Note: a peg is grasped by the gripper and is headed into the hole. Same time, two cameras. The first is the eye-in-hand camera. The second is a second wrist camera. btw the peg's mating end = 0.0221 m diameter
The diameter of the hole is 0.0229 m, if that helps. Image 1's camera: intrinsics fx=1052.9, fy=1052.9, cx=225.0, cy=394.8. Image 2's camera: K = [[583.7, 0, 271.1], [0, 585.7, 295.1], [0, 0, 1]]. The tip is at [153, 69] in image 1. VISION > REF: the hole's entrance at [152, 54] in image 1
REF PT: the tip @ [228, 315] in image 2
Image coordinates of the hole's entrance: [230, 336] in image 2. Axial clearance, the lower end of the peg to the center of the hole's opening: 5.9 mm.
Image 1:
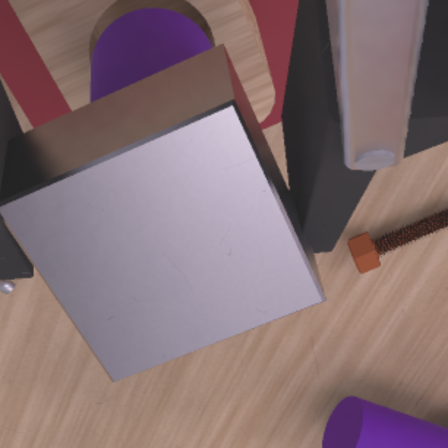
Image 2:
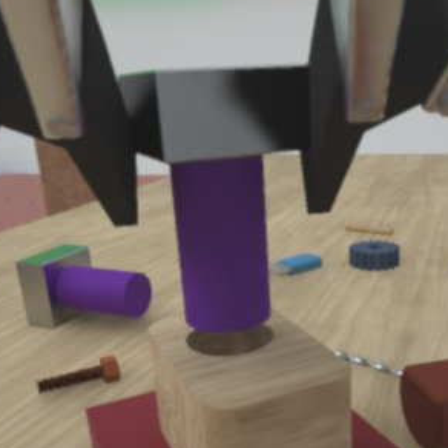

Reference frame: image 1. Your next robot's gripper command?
It's lined up and straight, so slide it straight in.
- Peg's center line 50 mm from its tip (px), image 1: [165, 221]
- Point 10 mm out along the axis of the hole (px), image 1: [154, 78]
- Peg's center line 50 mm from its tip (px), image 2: [212, 111]
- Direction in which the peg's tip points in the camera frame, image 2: [0.05, 0.94, 0.35]
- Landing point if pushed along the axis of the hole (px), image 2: [229, 336]
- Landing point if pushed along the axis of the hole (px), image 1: [152, 55]
